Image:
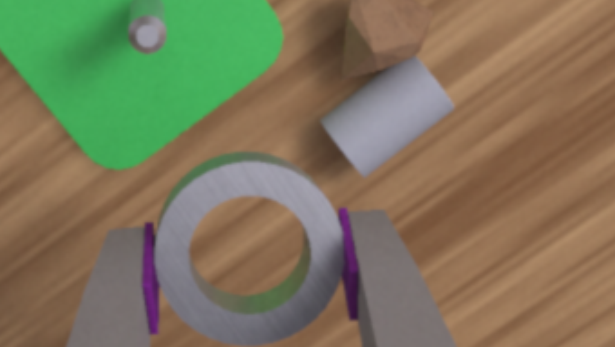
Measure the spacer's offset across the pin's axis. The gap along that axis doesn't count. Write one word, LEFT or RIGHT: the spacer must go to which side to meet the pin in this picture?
LEFT
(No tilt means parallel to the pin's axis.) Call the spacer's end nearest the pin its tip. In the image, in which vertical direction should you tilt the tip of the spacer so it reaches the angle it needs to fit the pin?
Up
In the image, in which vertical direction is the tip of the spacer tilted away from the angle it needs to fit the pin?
Down
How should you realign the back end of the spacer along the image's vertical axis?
Tilt it down
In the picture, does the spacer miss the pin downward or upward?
It misses downward in the picture.
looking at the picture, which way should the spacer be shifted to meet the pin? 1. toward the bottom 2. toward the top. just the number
2
